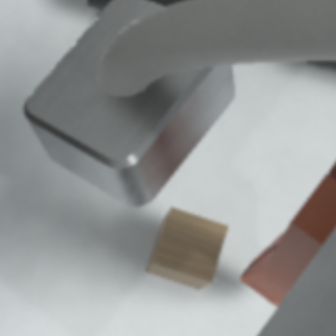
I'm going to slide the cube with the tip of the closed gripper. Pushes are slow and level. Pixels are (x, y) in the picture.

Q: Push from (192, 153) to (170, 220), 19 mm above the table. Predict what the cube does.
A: It slides, and turns counterclockwise by about 15° (seen from above).
